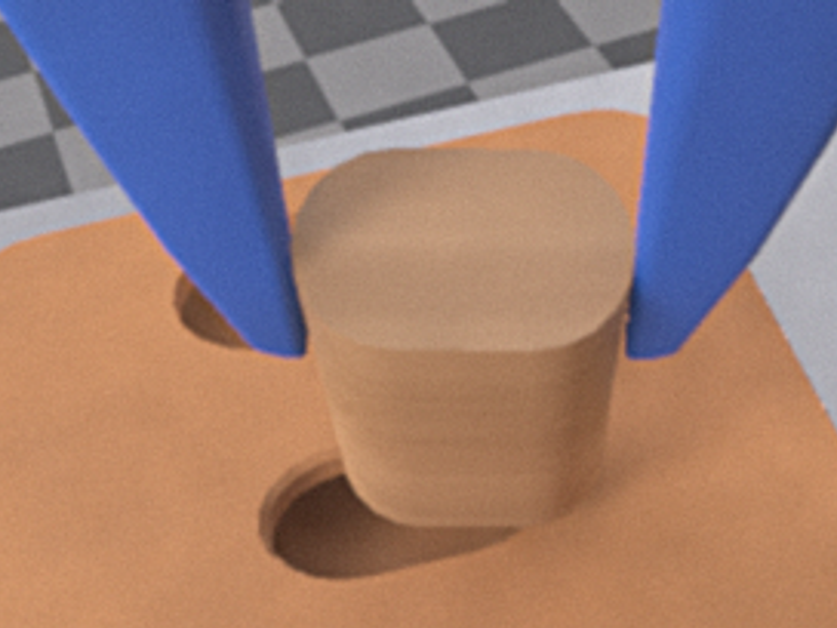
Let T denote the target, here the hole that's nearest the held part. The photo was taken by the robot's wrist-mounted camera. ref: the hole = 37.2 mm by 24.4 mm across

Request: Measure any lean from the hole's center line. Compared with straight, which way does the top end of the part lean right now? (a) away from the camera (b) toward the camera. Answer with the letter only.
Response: b

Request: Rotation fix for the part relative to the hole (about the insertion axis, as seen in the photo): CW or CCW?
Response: CCW

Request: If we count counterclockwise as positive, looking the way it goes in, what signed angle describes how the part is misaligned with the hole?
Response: -14°

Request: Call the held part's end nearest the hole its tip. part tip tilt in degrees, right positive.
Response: -2

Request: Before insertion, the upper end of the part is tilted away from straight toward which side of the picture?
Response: Right

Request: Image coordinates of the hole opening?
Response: (404, 496)

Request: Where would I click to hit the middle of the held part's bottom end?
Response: (473, 449)

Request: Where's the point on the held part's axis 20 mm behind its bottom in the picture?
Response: (469, 378)

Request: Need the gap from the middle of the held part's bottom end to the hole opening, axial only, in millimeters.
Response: 5.8

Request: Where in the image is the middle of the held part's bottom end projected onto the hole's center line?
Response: (396, 460)

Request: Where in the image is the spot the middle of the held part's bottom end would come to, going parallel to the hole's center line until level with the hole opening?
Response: (479, 485)
